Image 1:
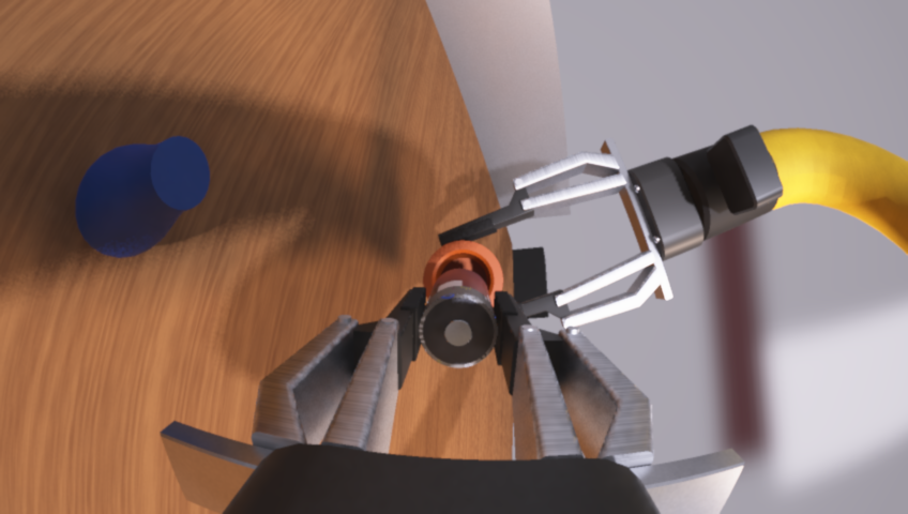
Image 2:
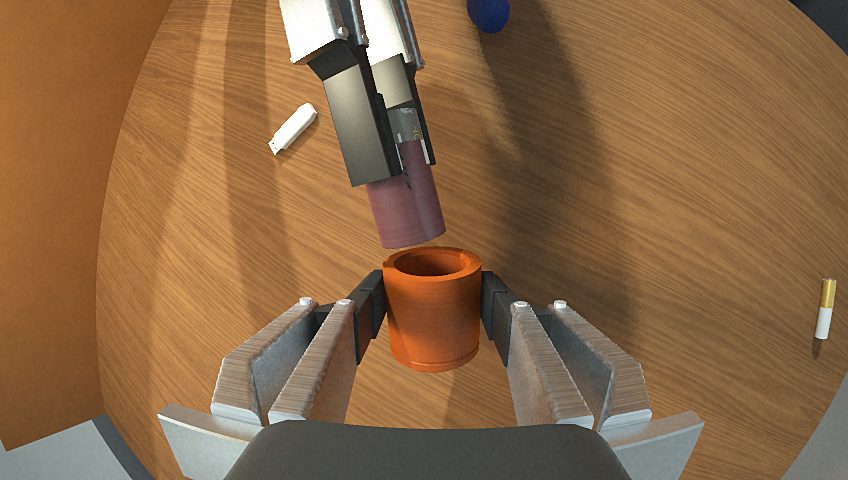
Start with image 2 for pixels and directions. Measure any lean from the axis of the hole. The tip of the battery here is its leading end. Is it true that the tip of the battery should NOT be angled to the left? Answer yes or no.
no
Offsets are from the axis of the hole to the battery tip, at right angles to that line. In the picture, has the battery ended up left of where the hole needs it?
Yes
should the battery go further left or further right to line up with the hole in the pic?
further right
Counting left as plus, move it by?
-8 mm
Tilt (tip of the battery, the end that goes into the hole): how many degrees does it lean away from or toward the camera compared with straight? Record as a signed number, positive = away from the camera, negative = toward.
-4°
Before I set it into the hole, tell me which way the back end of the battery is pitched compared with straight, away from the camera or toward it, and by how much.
Away from the camera by 4°
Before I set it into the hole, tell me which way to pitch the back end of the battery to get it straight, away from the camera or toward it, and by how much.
Toward the camera by 4°
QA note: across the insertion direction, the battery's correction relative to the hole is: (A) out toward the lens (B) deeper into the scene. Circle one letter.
A
